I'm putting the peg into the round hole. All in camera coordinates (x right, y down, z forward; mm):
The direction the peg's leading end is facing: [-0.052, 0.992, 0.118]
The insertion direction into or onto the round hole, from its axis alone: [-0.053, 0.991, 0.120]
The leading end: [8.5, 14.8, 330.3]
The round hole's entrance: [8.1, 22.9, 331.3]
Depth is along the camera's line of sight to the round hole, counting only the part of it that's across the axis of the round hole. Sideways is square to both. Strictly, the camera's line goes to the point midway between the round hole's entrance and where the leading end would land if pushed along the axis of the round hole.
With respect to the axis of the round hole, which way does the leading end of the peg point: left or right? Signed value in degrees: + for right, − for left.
0.0

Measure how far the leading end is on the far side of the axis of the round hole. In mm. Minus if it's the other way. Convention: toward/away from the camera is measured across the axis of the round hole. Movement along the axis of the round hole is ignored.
0.0

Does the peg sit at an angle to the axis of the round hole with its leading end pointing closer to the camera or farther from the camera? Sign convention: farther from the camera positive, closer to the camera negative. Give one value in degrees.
-0.1
